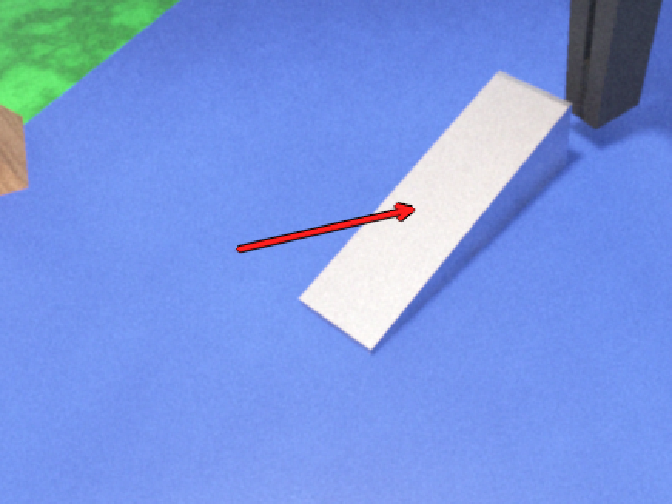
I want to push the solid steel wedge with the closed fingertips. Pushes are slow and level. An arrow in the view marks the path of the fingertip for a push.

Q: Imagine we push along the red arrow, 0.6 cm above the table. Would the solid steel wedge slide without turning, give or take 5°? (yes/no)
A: no
